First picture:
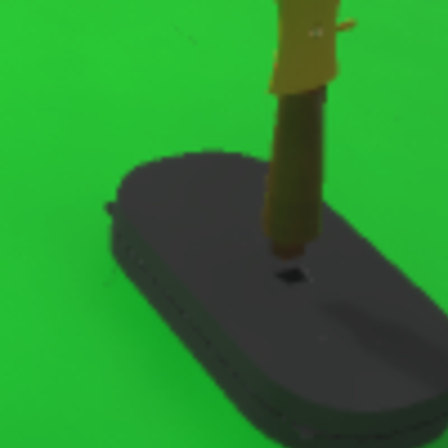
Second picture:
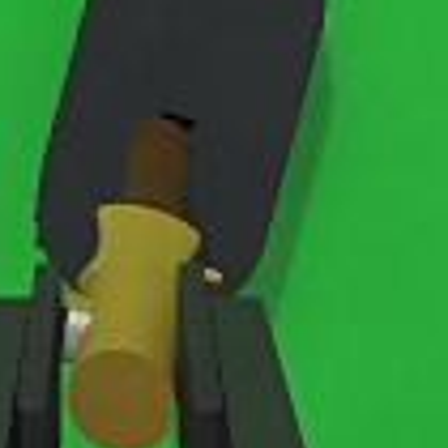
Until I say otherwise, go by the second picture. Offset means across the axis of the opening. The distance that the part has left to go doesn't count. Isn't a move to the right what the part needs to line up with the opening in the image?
Yes

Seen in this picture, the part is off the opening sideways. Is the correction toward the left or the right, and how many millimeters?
Toward the right, 2 mm

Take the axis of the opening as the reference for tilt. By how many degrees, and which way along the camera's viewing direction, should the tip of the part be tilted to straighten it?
5° toward the camera

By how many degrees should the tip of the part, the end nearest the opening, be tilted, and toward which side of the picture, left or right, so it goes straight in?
5° to the left

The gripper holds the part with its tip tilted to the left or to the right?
The tip is tilted to the right.

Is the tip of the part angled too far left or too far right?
Too far right
